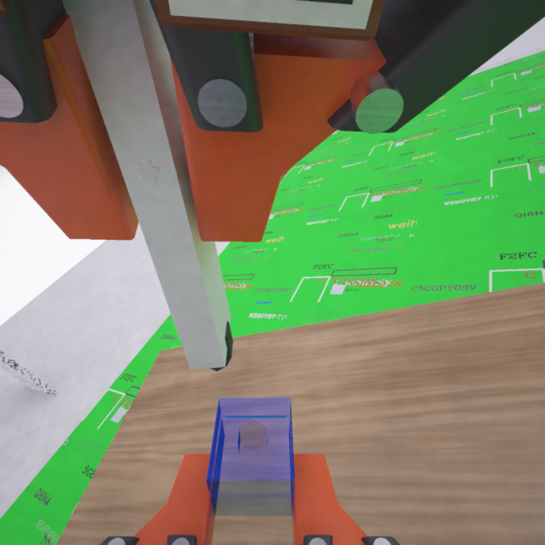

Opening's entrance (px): (252,434)
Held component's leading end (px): (217,362)
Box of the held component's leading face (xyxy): [208, 354, 227, 371]
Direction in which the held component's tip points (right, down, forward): [0.08, 0.81, 0.58]
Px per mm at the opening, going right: 3.7
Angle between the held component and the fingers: 22 deg
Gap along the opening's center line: 30 mm
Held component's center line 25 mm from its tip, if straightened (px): (204,269)
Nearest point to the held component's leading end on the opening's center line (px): (248,361)
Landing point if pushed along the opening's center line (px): (228,435)
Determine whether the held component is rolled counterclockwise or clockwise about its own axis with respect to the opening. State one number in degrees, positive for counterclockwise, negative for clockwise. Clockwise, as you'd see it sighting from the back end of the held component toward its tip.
2
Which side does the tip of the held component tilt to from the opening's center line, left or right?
Right
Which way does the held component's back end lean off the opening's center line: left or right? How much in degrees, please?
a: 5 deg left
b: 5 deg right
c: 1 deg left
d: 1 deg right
a
